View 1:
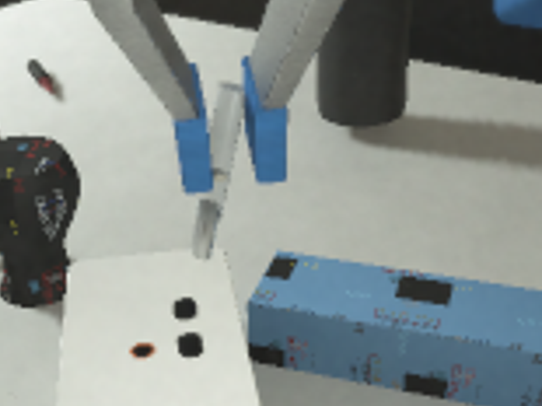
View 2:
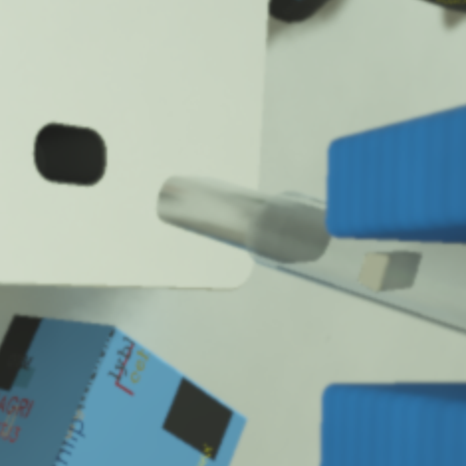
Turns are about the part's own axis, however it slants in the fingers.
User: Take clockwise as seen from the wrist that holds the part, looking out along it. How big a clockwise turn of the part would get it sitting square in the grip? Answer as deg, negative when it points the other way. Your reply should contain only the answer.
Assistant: 5
